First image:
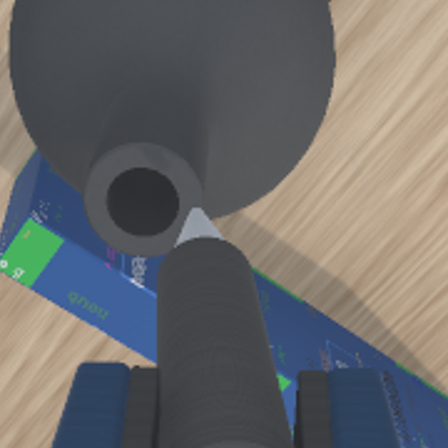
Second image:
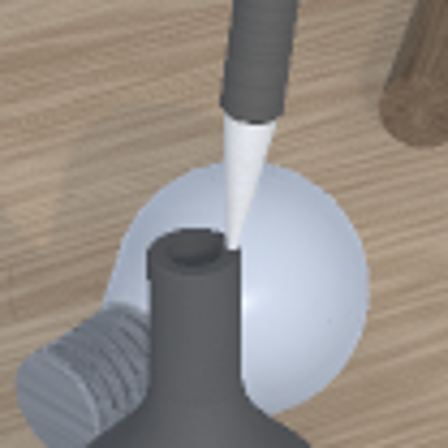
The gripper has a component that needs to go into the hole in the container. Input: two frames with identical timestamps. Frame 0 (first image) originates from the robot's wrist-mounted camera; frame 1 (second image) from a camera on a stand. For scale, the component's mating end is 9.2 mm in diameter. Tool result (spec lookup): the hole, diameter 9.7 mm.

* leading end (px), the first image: (196, 214)
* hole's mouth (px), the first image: (142, 202)
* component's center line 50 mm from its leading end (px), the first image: (216, 374)
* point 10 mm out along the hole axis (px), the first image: (135, 235)
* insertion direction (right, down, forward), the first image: [0.04, -0.58, 0.81]
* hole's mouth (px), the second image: (194, 251)
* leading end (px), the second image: (232, 247)
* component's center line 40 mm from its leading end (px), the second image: (261, 32)
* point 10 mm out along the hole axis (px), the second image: (193, 200)
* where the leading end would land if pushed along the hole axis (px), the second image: (232, 261)
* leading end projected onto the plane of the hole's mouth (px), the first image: (197, 205)
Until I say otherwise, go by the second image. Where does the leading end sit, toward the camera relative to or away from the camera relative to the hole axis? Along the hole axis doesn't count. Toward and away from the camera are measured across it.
toward
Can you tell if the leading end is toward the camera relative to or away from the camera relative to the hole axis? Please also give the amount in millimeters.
toward, 3.4 mm
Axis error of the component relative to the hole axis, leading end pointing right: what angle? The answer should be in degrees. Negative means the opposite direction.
-7.4
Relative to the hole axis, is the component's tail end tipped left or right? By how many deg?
right, 7.4 deg
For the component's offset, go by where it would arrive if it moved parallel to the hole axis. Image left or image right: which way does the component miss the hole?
Image right
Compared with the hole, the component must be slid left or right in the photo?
Left
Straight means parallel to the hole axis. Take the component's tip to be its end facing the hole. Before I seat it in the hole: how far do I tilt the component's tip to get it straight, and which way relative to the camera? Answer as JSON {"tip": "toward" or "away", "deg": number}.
{"tip": "away", "deg": 4.4}
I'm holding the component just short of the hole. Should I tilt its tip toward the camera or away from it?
Away from the camera.
